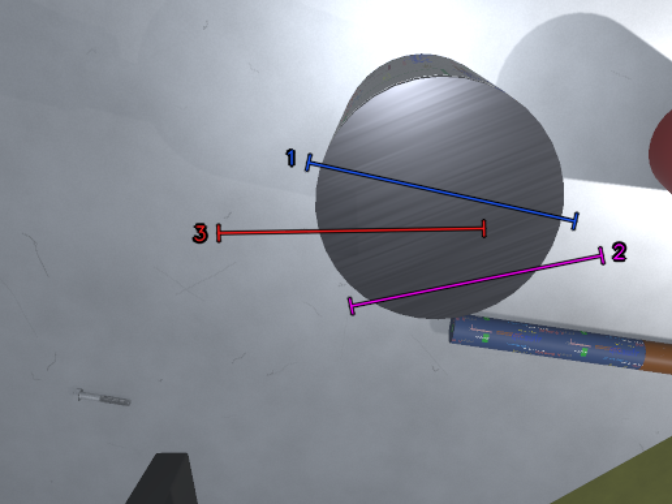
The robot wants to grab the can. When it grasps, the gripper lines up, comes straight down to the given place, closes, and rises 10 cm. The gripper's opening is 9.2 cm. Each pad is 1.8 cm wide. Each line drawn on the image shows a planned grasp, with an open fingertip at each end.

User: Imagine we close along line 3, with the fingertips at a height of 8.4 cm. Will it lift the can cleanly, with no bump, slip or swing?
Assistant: No
